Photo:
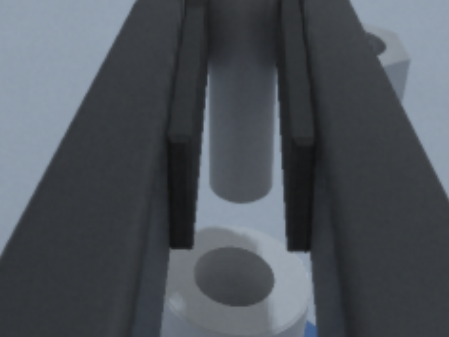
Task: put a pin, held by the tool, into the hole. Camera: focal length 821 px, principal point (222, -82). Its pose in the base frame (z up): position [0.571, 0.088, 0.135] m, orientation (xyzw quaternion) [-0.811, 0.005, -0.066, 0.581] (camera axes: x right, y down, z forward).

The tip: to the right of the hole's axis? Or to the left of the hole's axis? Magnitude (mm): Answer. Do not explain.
0.7 mm left

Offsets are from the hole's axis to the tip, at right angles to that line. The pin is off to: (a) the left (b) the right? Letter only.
a

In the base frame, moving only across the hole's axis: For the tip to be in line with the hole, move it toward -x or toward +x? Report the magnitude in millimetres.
0.6 mm -x

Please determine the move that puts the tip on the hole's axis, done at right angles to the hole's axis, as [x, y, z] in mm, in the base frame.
[-0.6, -6.4, 0.0]

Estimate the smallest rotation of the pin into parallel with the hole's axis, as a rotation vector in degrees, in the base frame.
[-3, 6, 0]

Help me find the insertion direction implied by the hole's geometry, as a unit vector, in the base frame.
[0.00, 0.00, -1.00]

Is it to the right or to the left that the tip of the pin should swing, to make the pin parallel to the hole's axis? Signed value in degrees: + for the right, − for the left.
-5.2

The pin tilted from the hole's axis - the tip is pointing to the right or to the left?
Right

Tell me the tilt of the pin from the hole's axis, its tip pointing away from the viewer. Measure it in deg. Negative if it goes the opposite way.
4.3

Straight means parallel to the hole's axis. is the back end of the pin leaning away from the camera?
no

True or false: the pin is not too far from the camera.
False

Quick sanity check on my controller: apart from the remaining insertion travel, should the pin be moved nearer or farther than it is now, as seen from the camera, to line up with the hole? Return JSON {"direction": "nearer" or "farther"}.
{"direction": "nearer"}

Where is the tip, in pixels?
(240, 185)

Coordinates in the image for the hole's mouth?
(234, 275)

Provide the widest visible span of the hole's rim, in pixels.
81

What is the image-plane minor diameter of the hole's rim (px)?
58

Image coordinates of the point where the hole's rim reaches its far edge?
(237, 247)

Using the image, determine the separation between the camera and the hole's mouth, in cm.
11.9 cm

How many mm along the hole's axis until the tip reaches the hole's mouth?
9.4 mm

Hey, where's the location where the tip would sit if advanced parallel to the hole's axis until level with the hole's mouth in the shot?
(233, 242)
